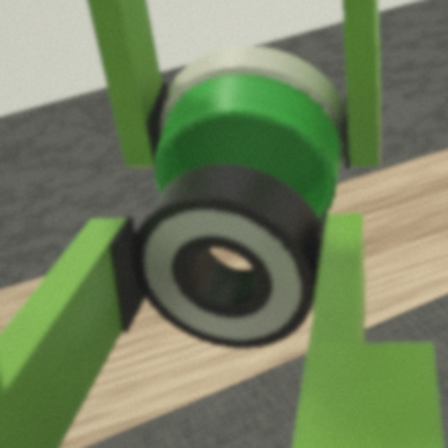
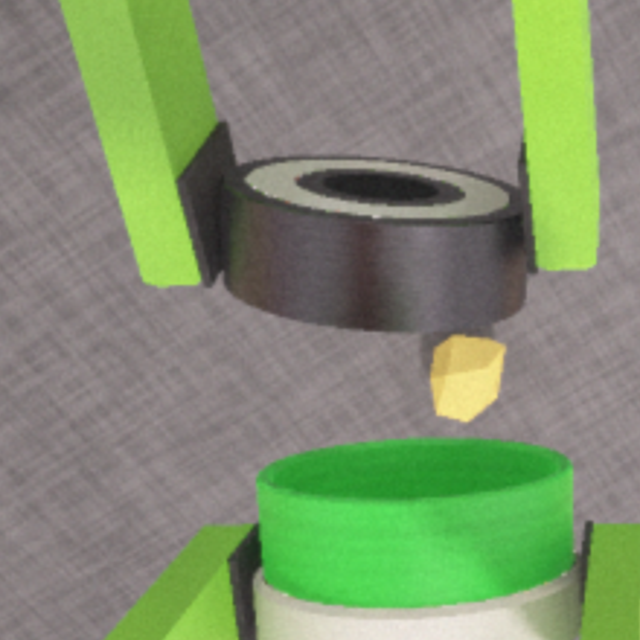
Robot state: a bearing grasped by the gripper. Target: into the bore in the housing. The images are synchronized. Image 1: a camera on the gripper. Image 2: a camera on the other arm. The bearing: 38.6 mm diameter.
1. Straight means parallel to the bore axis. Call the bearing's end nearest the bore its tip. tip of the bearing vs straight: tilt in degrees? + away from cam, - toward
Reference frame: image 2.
+12.2°

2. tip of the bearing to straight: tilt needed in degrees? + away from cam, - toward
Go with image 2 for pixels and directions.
-12.2°

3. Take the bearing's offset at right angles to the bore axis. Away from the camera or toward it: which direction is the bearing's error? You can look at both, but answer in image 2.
Toward the camera.

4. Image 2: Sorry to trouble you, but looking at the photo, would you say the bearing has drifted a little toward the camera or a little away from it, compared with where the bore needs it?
toward

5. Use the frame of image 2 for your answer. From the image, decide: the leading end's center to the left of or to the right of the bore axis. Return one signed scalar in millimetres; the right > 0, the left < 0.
-4.0

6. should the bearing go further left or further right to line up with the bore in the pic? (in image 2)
further right

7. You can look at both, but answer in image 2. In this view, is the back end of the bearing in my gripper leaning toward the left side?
No

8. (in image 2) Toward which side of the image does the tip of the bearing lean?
Left

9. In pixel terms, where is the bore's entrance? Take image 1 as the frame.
x=245, y=183

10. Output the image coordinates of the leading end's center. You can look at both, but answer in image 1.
x=239, y=241

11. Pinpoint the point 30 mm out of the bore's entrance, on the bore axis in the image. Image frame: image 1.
x=227, y=278

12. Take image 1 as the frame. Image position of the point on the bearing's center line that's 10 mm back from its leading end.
x=225, y=270

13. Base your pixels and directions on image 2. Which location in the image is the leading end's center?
x=377, y=285

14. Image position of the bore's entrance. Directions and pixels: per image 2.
x=416, y=465

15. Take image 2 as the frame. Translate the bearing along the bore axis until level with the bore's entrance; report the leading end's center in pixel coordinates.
x=388, y=475

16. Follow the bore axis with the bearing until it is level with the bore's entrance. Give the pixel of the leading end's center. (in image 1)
x=253, y=163

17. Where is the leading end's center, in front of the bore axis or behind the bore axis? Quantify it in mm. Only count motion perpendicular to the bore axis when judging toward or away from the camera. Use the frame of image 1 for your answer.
6.8 mm in front

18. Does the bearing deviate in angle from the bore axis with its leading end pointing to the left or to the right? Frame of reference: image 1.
Right

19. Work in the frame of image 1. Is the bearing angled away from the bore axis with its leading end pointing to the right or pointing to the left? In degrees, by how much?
10.1° right
